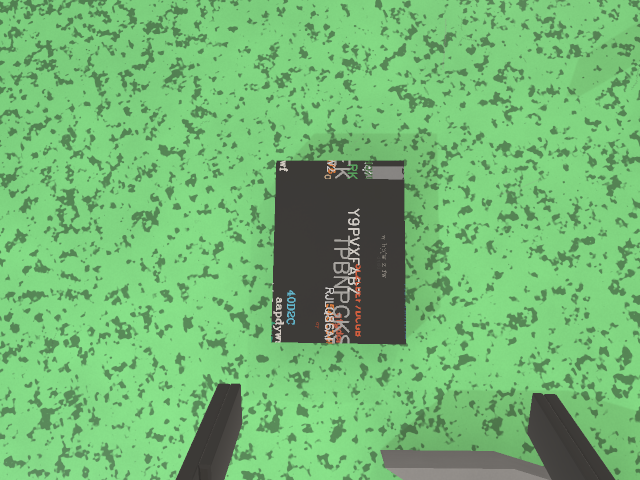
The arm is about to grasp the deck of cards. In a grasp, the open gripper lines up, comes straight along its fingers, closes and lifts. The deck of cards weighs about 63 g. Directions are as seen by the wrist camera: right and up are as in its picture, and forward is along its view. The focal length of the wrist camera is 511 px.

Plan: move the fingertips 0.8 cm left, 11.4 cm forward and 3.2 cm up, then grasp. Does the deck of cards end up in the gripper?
Yes.
